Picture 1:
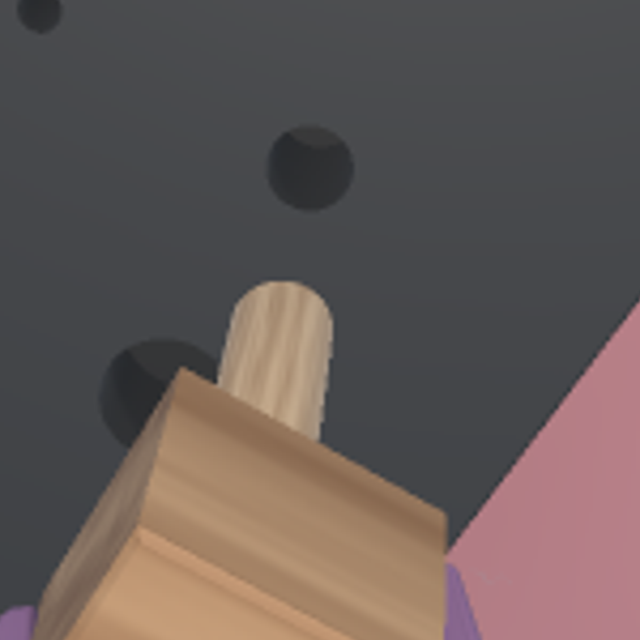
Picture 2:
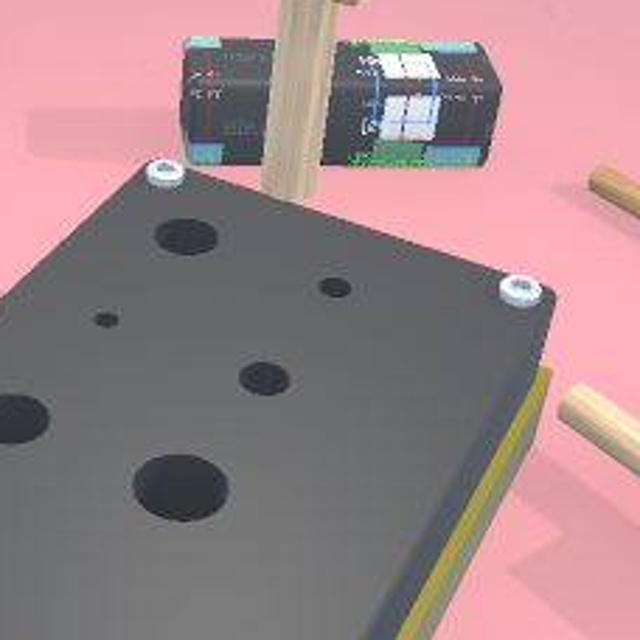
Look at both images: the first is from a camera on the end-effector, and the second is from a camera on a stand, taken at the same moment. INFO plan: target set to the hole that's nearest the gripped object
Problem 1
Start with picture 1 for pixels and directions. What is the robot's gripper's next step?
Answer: It's lined up and straight, so guide it straight in.
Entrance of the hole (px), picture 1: (309, 168)
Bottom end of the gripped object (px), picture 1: (282, 329)
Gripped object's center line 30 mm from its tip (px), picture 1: (242, 540)
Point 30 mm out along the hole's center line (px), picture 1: (284, 312)
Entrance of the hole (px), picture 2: (264, 378)
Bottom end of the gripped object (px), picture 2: (288, 185)
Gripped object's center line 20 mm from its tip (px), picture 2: (305, 47)
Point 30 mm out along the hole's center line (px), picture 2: (286, 204)
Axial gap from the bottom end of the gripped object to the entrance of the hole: 33 mm
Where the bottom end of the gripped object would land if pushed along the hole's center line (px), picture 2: (264, 378)
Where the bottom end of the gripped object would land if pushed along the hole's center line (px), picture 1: (309, 168)
